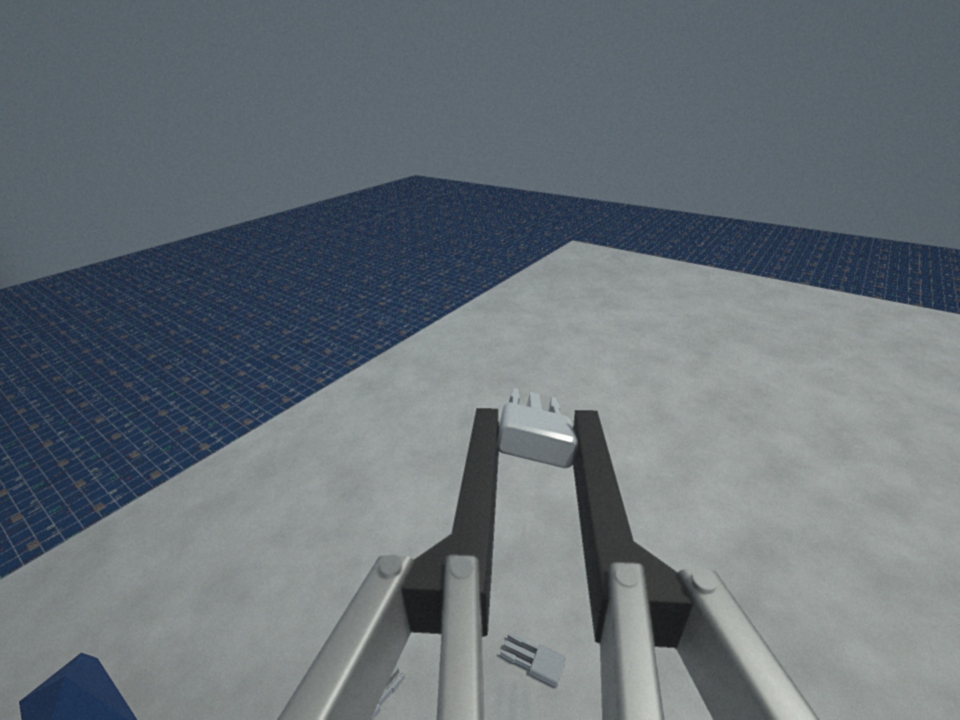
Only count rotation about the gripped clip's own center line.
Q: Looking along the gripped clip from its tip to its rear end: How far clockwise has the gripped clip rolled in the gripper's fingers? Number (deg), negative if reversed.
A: -13
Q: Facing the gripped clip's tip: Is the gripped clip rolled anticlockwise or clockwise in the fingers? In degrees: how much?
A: anticlockwise, 13 degrees
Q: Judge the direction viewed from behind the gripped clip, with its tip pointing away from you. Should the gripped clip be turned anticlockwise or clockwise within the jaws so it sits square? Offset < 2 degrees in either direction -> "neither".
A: anticlockwise
